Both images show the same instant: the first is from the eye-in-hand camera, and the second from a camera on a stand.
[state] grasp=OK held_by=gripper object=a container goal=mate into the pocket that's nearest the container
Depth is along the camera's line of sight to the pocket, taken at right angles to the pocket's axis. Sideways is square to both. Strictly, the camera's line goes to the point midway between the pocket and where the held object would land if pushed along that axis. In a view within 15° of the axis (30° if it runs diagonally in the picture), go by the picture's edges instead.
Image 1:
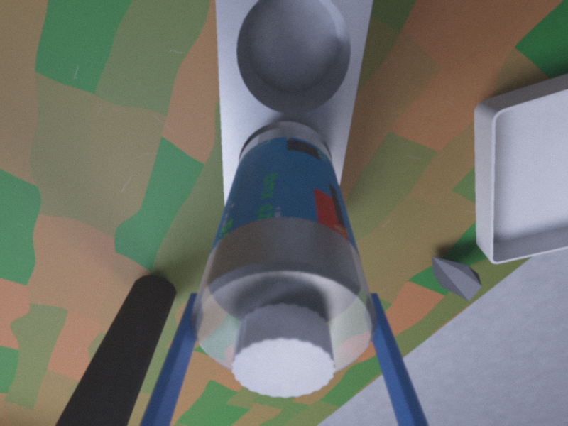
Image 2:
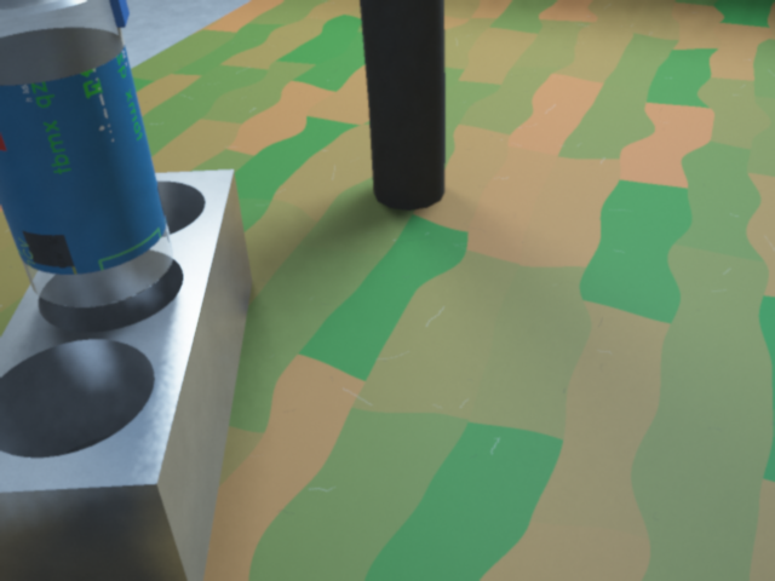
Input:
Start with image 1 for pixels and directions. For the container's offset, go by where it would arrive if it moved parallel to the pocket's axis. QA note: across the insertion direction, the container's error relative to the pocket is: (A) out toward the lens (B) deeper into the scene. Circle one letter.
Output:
A
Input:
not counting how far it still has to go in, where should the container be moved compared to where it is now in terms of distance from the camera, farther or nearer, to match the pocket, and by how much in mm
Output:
farther, 2.3 mm
